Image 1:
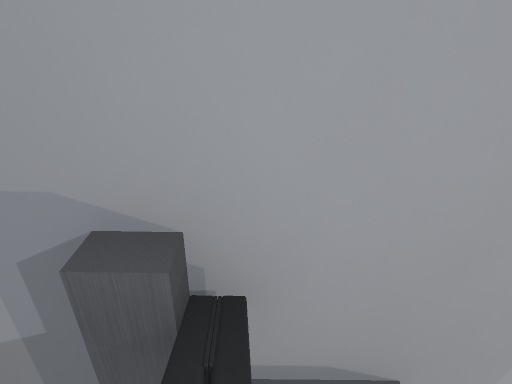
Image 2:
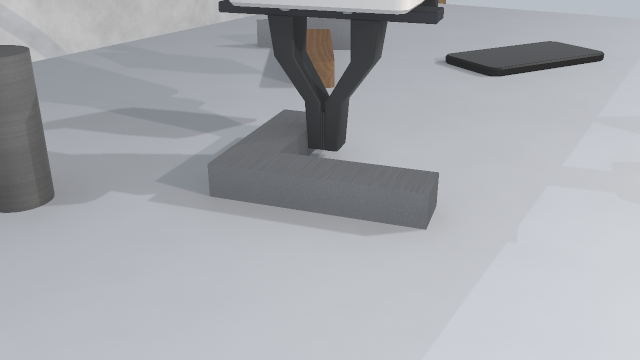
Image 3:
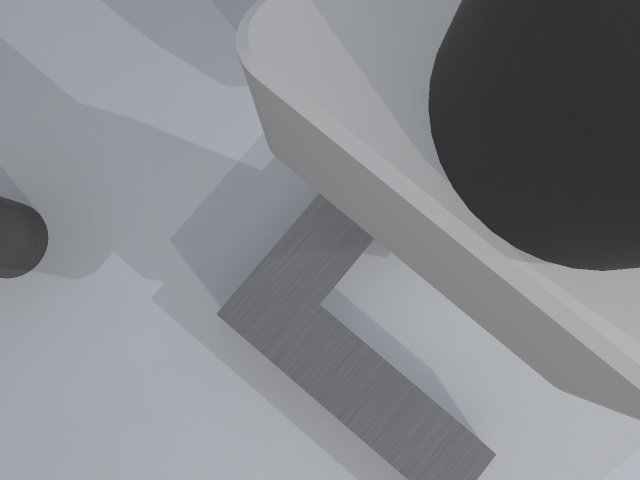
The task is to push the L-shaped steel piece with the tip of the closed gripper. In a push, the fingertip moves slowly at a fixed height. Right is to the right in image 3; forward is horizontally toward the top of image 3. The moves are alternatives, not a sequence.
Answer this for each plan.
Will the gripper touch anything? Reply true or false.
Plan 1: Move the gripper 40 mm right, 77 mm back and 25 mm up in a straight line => false
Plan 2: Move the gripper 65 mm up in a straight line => false
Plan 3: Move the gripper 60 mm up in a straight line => false
